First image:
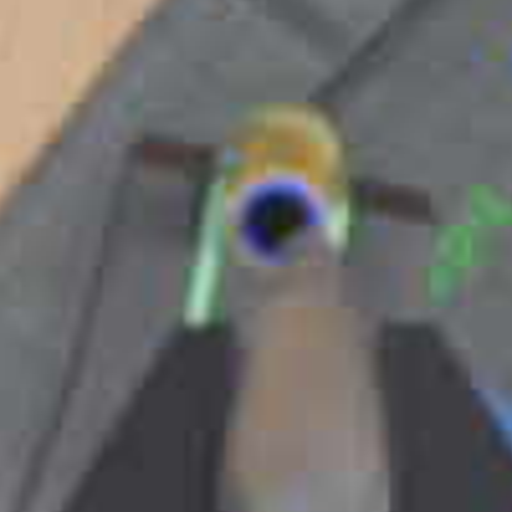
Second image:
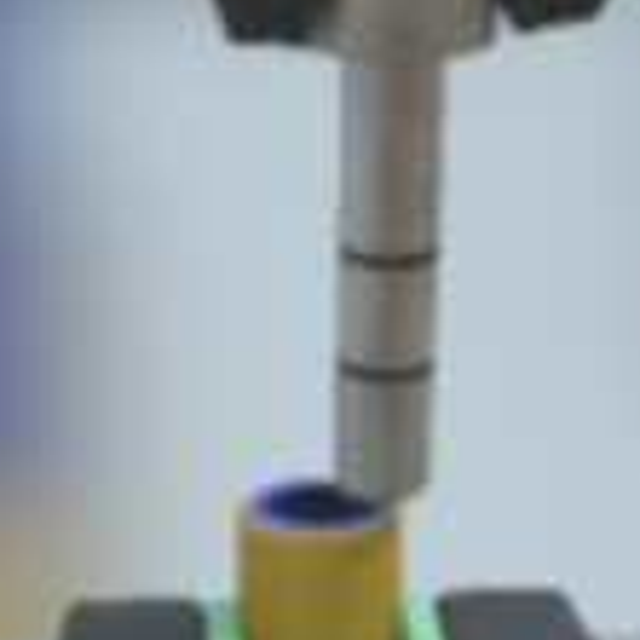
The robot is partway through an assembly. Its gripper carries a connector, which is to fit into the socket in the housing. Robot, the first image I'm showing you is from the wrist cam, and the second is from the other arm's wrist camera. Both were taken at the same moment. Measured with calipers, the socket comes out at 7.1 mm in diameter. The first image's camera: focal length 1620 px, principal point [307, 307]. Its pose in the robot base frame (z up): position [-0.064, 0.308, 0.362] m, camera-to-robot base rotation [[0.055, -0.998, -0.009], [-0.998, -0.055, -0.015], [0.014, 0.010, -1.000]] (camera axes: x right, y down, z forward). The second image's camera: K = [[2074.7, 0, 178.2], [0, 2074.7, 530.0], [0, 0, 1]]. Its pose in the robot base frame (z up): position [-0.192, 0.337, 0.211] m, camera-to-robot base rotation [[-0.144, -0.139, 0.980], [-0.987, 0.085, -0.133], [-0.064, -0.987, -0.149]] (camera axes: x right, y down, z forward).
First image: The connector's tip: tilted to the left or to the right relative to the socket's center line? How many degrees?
0.4 deg right
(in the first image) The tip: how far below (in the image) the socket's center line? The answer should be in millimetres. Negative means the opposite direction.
+3.2
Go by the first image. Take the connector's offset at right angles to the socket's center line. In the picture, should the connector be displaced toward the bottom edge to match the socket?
No
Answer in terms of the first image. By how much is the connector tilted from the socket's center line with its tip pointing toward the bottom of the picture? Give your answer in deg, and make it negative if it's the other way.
-4.0
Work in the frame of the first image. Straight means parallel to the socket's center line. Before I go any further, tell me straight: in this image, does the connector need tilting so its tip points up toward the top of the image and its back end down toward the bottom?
No
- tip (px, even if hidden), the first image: [309, 254]
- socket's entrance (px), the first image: [277, 221]
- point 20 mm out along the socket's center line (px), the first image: [274, 265]
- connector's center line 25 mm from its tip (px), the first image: [308, 336]
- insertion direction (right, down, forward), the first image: [0.00, -0.26, 0.97]
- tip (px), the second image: [382, 491]
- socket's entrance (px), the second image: [319, 504]
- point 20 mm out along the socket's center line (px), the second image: [319, 213]
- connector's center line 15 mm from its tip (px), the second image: [388, 276]
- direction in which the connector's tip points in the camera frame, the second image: [0.02, 0.89, 0.45]
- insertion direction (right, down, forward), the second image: [0.03, 0.92, 0.39]
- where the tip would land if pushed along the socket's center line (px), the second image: [381, 516]
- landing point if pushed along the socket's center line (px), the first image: [309, 251]
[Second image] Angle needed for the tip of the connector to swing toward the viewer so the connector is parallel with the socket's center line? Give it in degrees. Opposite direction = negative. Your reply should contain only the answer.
+4.0
